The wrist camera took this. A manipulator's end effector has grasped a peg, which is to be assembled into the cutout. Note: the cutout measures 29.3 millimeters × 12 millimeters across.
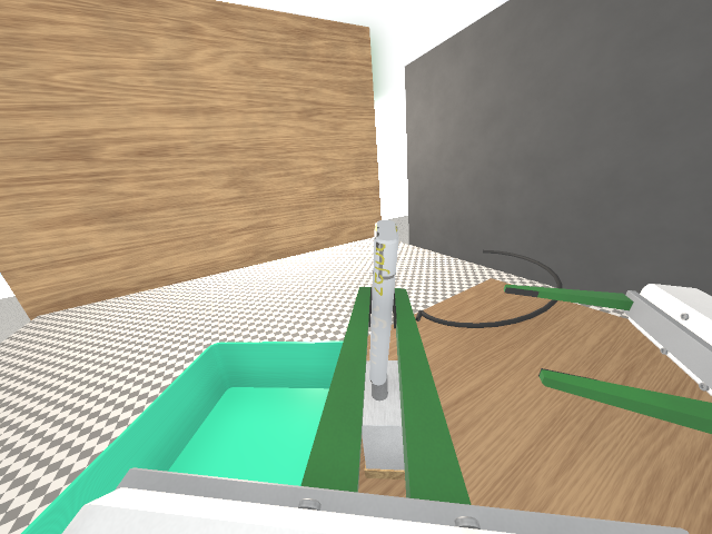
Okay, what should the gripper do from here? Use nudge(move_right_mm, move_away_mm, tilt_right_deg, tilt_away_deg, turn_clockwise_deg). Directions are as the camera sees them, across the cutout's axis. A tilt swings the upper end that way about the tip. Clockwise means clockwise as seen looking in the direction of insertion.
nudge(0.4, 2.5, -5, 11, 0)
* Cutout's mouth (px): [379, 384]
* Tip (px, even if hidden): [377, 367]
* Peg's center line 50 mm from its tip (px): [381, 315]
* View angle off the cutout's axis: 44.3°
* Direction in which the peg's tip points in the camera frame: [0.01, 0.86, 0.52]
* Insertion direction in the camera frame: [0.10, 0.93, 0.35]
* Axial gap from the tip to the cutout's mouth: 18.0 mm
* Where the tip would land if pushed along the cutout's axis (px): [379, 386]
